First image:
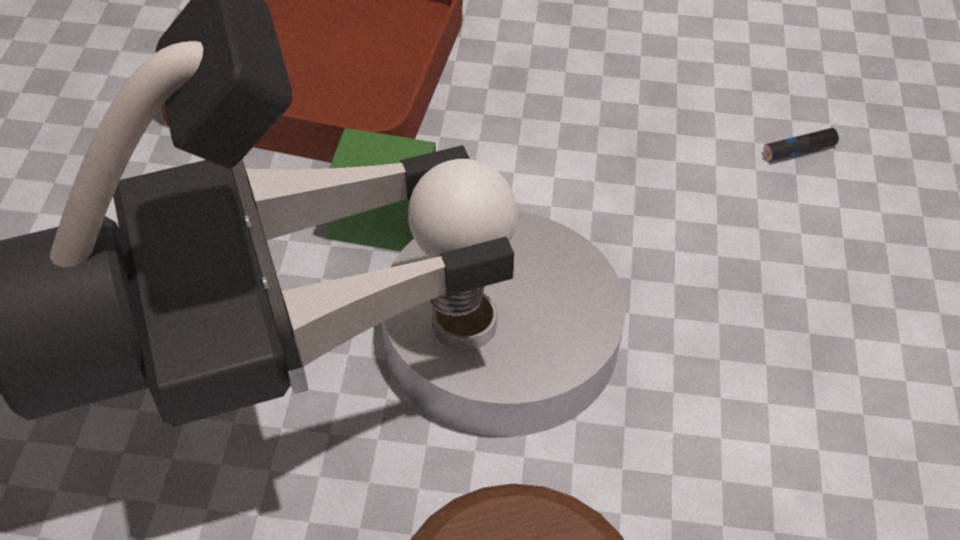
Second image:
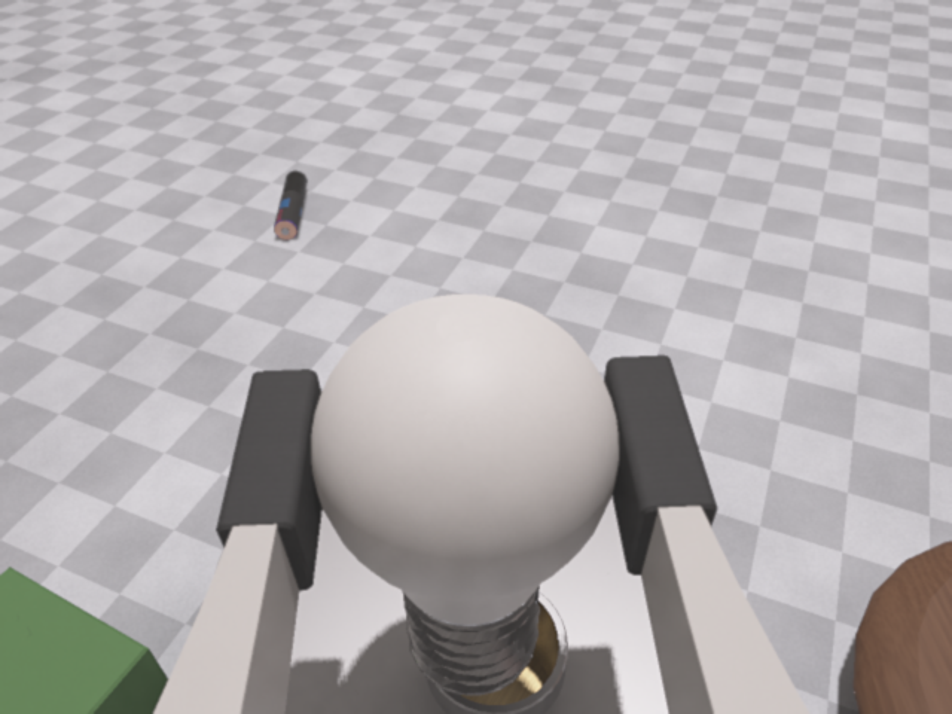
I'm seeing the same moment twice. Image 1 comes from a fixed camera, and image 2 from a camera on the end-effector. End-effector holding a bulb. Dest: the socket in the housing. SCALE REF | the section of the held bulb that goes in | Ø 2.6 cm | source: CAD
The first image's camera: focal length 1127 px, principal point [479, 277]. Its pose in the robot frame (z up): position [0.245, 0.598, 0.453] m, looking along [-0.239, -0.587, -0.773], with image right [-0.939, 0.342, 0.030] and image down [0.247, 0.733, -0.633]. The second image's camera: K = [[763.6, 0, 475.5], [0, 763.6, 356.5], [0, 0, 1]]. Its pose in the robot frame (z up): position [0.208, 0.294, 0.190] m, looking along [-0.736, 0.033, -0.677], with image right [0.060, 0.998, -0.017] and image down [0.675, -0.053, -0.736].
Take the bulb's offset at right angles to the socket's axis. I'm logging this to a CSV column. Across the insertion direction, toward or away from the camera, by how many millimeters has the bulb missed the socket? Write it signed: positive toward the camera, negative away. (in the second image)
3.3
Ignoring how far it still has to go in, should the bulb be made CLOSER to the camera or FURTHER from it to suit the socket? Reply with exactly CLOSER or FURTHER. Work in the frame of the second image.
FURTHER
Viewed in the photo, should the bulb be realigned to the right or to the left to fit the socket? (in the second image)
Right
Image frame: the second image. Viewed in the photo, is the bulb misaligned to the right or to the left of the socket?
Left
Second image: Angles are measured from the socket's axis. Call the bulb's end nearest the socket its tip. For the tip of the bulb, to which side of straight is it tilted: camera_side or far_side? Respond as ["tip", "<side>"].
["tip", "camera_side"]
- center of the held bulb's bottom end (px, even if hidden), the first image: [455, 295]
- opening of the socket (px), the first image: [464, 313]
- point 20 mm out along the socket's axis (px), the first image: [465, 286]
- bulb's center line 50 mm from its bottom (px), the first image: [462, 221]
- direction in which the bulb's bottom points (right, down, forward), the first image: [-0.07, 0.64, 0.76]
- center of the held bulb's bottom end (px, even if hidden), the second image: [473, 635]
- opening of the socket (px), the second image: [495, 640]
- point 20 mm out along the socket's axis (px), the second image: [495, 590]
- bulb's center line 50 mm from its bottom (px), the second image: [466, 467]
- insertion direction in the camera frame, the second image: [0.02, 0.74, 0.68]
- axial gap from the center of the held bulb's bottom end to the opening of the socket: 8.7 mm
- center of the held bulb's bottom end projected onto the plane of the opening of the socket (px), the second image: [473, 656]
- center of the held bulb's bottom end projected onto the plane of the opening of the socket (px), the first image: [455, 307]
